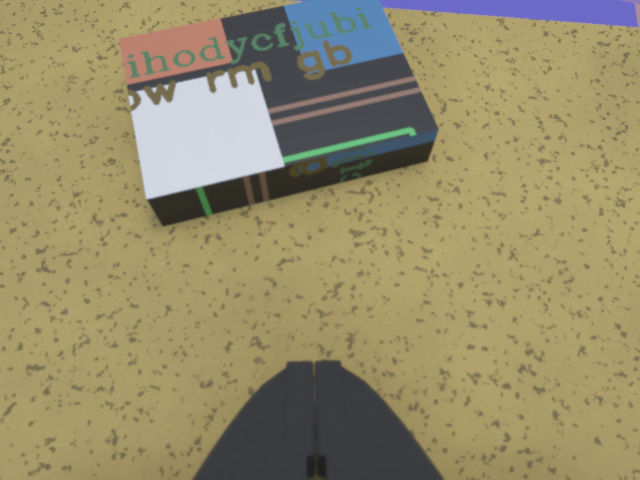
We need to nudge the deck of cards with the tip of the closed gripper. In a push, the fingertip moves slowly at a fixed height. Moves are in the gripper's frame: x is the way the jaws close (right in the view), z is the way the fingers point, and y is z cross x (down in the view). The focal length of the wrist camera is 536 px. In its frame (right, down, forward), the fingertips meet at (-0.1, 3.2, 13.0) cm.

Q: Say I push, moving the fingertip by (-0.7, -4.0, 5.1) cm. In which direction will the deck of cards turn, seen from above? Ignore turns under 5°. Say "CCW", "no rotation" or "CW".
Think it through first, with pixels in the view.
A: The push goes from (314, 371) to (284, 149).
In the view, it goes mostly up.
The center of mass is at (273, 100). Projected to the push's height, it's at (274, 104).
The push's line passes through the center of mass.
Pushing up, through the center of mass, slides it with almost no turn.
Answer: no rotation
